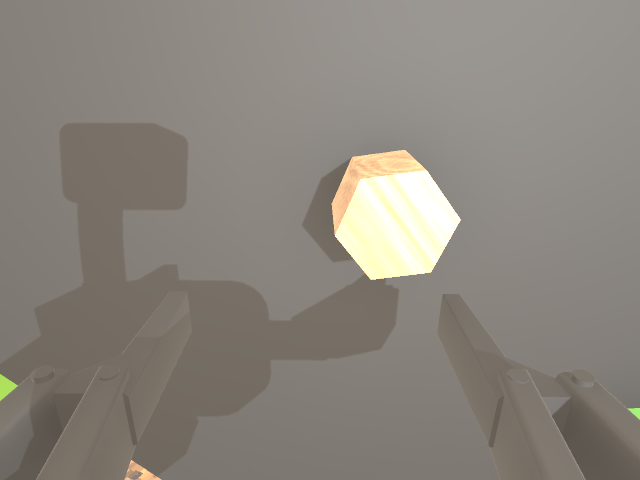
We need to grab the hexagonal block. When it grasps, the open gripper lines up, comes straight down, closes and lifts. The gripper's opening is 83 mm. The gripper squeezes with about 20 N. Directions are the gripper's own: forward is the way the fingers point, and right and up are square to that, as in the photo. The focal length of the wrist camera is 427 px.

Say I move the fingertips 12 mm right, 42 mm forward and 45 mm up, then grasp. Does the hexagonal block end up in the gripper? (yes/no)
no

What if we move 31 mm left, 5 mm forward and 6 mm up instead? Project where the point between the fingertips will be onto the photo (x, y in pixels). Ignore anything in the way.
(224, 289)

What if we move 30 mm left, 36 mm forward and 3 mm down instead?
(242, 273)
